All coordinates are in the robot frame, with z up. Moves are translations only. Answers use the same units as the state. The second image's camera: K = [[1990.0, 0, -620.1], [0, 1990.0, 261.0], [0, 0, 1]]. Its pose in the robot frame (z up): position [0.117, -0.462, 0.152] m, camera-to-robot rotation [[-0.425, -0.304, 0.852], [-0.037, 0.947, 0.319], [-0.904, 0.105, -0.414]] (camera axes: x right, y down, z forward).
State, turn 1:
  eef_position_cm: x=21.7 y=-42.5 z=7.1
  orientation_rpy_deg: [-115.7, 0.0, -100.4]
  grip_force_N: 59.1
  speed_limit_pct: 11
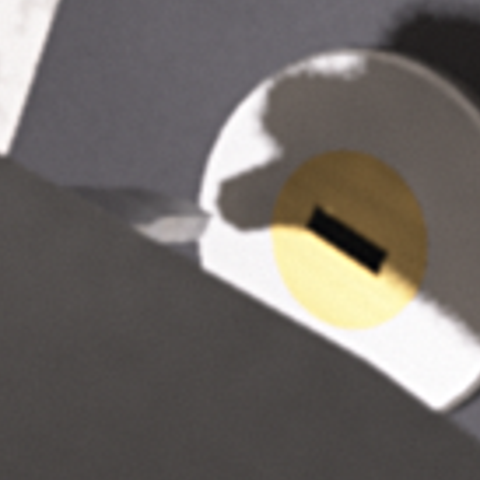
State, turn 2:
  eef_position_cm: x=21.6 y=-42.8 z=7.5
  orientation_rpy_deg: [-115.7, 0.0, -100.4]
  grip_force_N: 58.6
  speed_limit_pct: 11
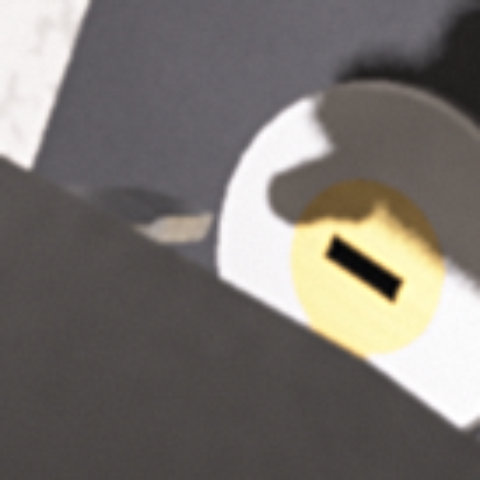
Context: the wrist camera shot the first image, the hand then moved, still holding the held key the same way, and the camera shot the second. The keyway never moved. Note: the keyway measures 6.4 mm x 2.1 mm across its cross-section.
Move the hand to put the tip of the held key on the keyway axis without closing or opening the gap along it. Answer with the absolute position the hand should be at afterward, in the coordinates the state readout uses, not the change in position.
x=20.7 y=-42.7 z=7.5
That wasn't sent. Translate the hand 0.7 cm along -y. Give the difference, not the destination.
x=0.0 y=-0.7 z=0.0
